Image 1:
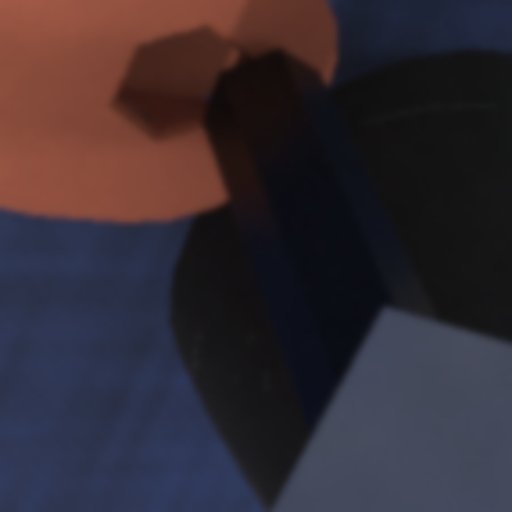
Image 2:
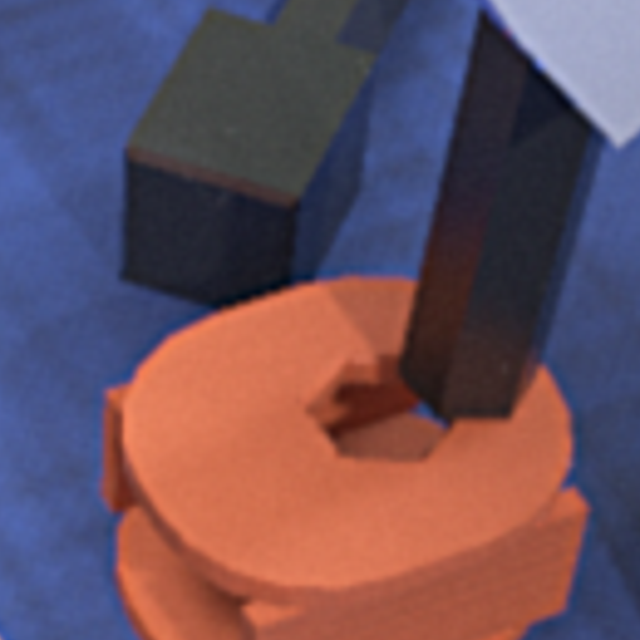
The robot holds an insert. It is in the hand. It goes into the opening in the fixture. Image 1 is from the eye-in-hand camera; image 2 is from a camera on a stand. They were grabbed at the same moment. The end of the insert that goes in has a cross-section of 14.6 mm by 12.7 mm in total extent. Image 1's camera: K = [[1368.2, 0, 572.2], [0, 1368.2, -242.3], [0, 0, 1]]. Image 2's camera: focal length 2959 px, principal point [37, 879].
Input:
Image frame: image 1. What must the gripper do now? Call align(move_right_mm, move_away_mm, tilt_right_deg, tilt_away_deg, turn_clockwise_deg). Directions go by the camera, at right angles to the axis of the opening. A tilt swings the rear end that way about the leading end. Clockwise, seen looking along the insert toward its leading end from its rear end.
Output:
align(-7.6, -5.9, -1, -3, 8)
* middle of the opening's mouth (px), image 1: [183, 82]
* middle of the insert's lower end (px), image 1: [262, 96]
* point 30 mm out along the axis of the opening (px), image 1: [245, 273]
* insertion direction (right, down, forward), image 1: [-0.42, -0.42, 0.80]
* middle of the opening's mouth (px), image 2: [381, 406]
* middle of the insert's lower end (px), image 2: [466, 374]
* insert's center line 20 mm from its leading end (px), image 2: [504, 229]
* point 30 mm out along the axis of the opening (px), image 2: [415, 180]
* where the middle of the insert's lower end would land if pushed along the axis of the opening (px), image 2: [465, 378]
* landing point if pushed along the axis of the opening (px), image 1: [261, 94]
